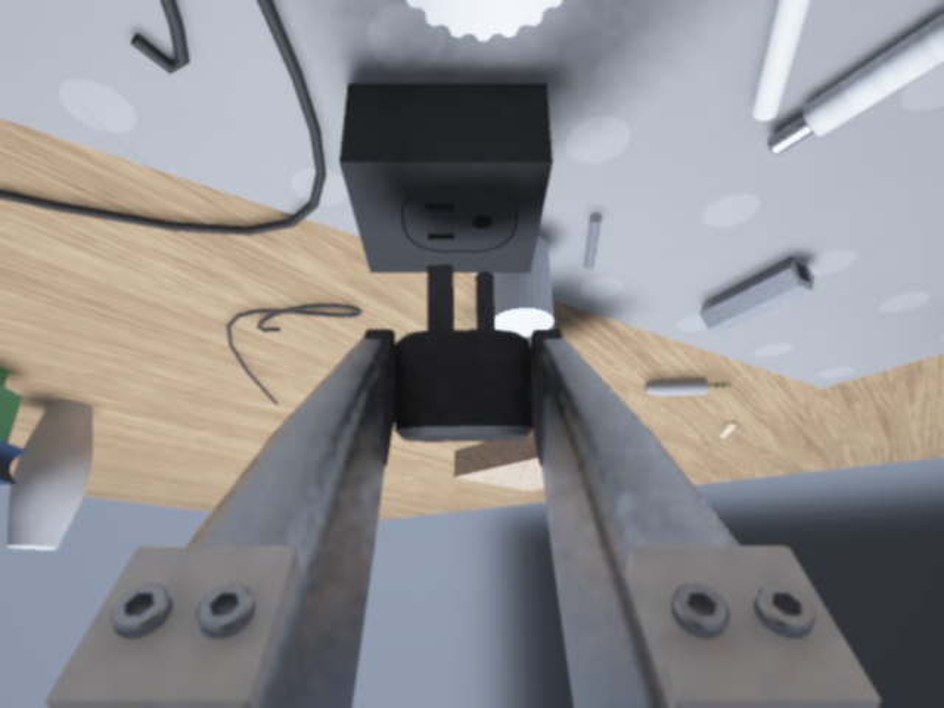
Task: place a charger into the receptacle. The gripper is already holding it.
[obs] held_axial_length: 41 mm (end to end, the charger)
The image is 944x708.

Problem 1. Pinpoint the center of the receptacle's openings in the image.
(459, 222)
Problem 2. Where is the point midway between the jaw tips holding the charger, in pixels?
(463, 362)
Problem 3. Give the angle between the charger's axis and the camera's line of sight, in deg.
70°
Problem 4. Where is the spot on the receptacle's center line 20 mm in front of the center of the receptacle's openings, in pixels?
(459, 288)
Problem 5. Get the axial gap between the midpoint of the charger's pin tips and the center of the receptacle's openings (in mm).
17.1 mm
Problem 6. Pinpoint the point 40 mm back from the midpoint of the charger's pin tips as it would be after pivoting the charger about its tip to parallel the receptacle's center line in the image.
(461, 428)
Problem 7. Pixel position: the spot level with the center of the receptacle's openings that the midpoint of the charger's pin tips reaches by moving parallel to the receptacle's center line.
(461, 218)
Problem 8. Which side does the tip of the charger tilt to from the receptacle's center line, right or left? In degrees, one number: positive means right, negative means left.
-1
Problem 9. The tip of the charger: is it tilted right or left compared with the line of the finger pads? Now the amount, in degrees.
left, 1°
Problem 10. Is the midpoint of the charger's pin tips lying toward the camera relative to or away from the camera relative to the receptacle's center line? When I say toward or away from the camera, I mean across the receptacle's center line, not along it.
toward
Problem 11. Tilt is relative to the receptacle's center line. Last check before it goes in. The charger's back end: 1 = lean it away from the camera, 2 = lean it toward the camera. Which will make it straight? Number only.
2
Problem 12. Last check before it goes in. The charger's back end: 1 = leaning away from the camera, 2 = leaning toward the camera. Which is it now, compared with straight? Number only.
1
